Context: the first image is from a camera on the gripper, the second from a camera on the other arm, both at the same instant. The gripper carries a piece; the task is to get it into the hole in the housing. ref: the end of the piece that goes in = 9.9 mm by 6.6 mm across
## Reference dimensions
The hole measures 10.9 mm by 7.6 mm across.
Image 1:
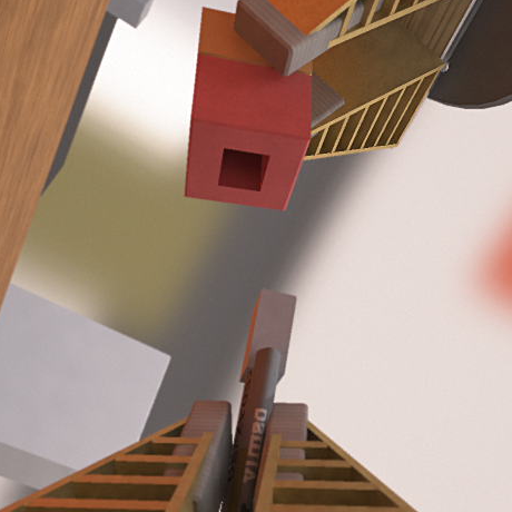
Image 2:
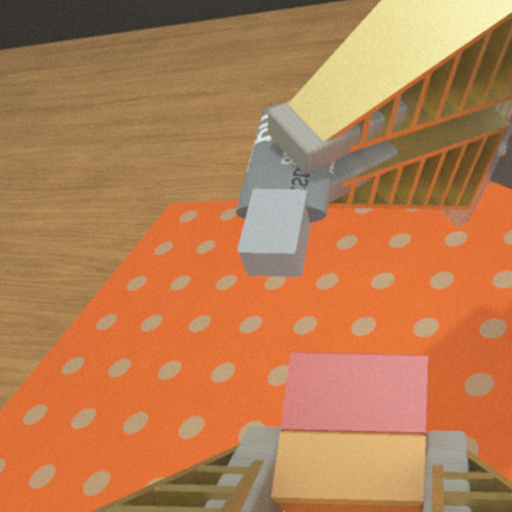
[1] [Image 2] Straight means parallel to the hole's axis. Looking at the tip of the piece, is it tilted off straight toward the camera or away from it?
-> Toward
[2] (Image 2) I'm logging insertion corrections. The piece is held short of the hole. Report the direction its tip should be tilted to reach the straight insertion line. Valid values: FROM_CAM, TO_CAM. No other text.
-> FROM_CAM
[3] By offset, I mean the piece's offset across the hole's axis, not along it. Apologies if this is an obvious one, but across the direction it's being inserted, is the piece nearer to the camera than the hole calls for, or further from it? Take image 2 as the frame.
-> nearer
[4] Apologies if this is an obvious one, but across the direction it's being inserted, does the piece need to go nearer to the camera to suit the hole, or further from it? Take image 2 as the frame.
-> further
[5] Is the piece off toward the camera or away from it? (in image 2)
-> toward
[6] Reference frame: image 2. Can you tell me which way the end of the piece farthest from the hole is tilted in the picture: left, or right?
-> Right
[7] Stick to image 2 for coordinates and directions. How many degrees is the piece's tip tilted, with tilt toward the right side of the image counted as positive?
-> -2°
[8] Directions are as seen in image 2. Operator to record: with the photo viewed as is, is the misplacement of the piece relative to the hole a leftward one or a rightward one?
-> Leftward
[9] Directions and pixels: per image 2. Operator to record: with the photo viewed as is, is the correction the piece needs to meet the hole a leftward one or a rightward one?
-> Rightward
